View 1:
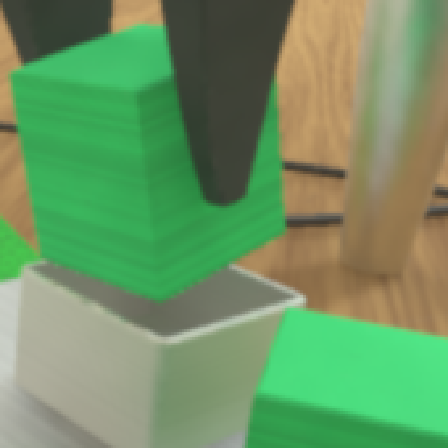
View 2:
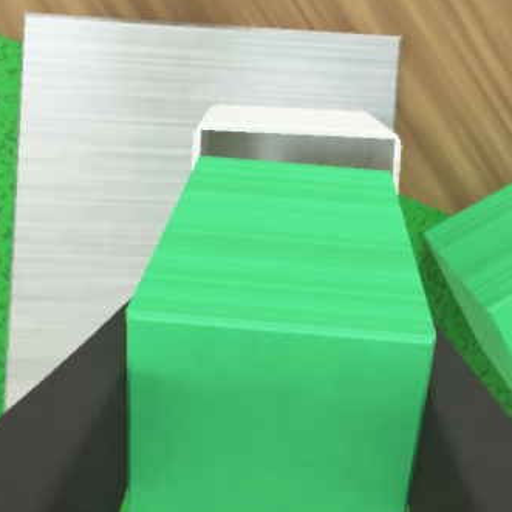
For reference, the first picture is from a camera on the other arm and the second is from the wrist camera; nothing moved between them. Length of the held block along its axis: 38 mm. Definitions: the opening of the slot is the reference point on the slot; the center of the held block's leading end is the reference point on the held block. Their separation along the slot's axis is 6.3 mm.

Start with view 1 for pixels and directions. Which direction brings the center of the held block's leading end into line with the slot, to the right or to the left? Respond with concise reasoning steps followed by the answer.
Leading end at x=160, y=248, slot at x=161, y=281
Gap along the axis ≈ 6.3 mm
Pushed straight in, it lands at x=155, y=279
Its miss has a component of 6.2 px to the left
Scale that way ≈ 5.31 px/mm
Offset = 6.2 / 5.31 = 1.2 mm
Answer: Right

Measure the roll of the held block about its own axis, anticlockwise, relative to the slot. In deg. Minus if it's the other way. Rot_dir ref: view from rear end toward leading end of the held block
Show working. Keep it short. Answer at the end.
Across its leading end, its midline runs from x=99, y=280 to x=216, y=218
Matched to the slot, that would run from x=99, y=280 to x=216, y=218
So it's rolled about 0°
Answer: 0

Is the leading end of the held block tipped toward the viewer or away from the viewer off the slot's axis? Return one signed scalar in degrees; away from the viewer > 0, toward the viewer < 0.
6

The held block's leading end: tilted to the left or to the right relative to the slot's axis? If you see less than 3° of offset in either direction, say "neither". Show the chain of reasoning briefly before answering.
Leading end at x=160, y=248
30 mm back along its center line: x=142, y=94
If it were straight, that would be at x=181, y=90
The difference has a component of 37.6 px to the left
At about 5.71 px/mm, that's 37.6 / 5.71 = 6.6 mm
Its rear end leans asin(6.6 / 30) = 13° that way, so its leading end points to the right
Answer: Right
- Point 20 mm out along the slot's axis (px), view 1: x=175, y=180
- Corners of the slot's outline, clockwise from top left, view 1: x=26, y=266, x=160, y=236, x=301, y=296, x=164, y=339
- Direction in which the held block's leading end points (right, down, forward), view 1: [0.17, 0.89, 0.43]
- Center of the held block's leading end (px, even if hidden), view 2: x=288, y=244
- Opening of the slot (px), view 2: x=293, y=230
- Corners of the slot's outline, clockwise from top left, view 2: x=201, y=129, x=395, y=138, x=382, y=327, x=189, y=324
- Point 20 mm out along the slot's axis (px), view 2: x=302, y=279
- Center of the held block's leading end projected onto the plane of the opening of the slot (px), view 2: x=286, y=231
